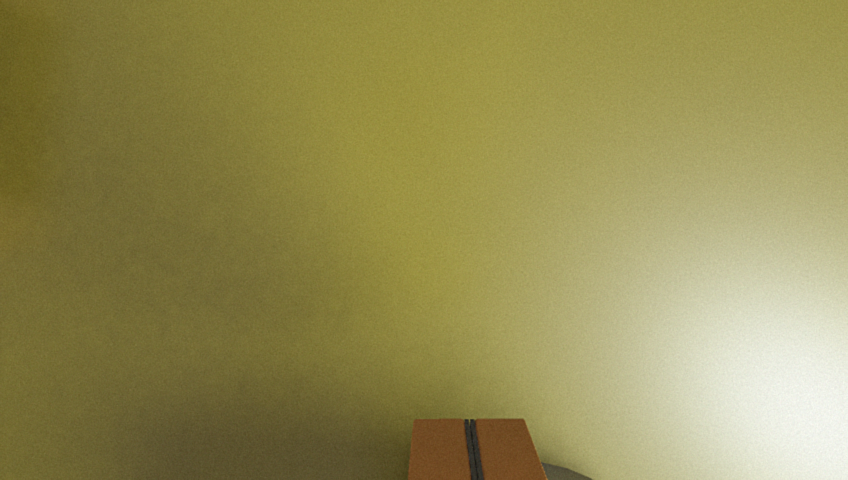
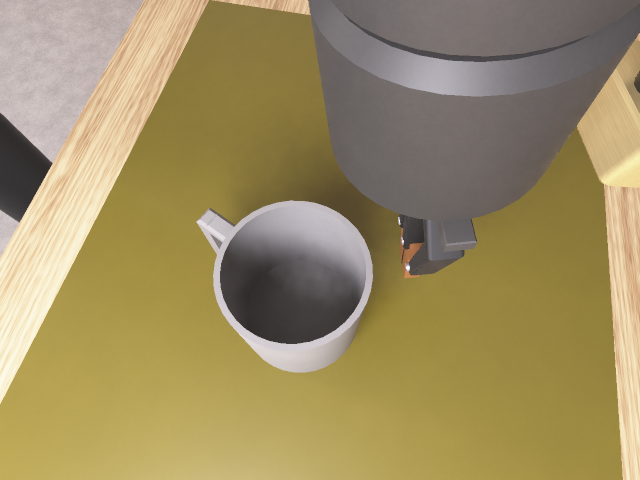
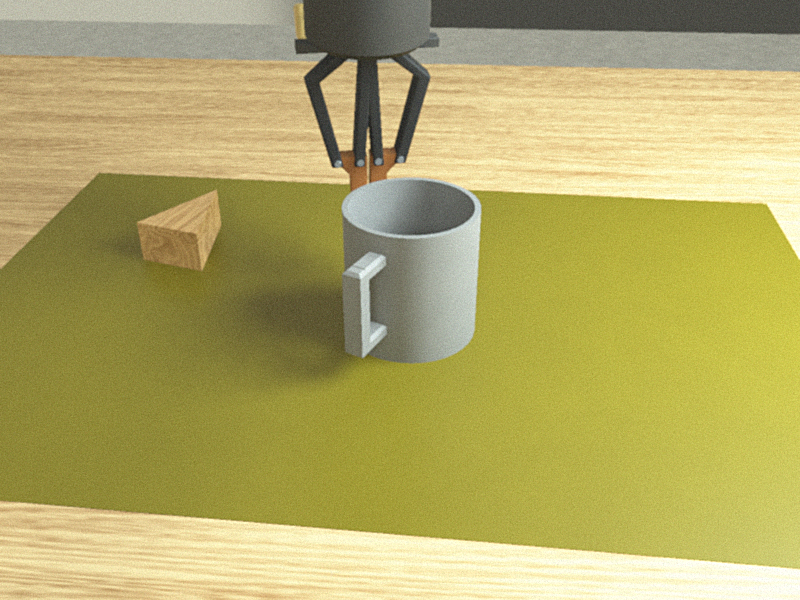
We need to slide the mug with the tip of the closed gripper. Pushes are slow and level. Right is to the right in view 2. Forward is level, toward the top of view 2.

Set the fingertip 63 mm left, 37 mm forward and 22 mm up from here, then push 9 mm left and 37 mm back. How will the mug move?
It slides along with almost no turn.
